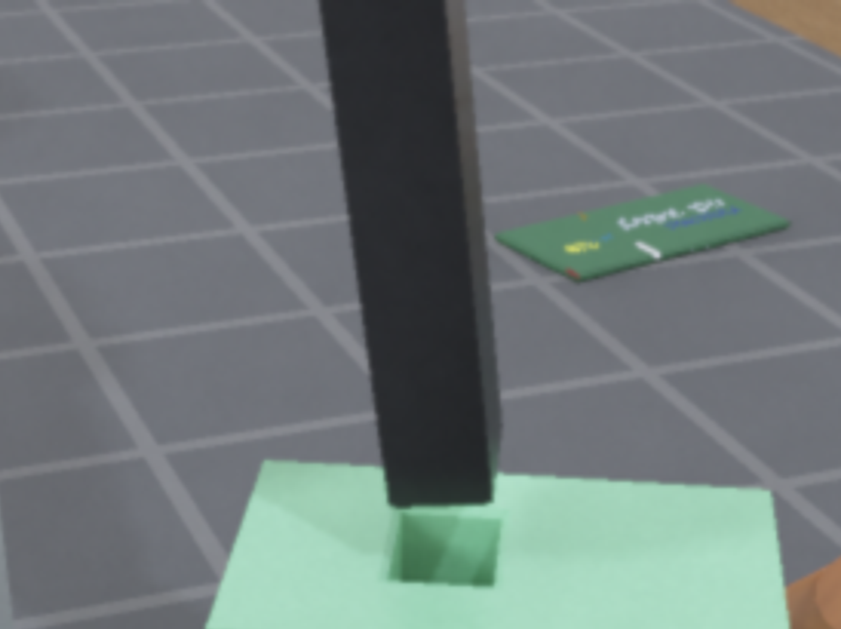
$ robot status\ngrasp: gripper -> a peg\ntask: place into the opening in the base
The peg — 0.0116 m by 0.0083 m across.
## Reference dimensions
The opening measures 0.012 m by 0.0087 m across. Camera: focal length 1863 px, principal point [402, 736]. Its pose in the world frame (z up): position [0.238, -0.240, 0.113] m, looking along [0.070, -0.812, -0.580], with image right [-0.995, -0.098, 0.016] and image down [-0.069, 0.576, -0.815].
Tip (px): [447, 472]
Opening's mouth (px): [446, 543]
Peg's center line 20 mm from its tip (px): [421, 240]
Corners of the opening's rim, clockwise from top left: [401, 506], [502, 512], [494, 584], [386, 577]
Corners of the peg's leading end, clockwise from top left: [411, 441], [494, 437], [486, 505], [398, 509]
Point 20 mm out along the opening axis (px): [453, 315]
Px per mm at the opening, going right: 12.1
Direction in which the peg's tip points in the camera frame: [0.11, 0.77, 0.63]
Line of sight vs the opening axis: 60°

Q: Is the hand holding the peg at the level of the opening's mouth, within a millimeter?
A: No
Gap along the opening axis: 6.6 mm
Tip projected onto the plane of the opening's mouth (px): [445, 543]
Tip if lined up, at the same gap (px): [448, 472]
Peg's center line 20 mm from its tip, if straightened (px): [455, 232]

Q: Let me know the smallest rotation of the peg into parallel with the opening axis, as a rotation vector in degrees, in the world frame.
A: [5, -7, 0]

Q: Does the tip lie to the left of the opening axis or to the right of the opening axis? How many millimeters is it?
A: Left, 0.1 mm

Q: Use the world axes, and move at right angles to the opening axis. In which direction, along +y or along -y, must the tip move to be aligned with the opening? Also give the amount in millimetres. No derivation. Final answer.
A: 0.0 mm

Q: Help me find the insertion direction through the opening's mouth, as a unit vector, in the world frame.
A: [0.00, 0.00, -1.00]

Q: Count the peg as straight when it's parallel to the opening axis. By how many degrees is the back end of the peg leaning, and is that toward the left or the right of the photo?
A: 7°, toward the left.

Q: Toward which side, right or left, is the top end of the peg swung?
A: left

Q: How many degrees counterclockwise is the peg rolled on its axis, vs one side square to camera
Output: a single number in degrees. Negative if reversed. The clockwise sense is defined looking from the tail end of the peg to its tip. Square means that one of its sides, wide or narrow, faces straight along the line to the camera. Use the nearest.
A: -8

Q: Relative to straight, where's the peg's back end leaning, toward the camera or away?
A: It's leaning toward the camera.

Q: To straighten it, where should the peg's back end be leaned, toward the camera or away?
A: It should be leaned away from the camera.
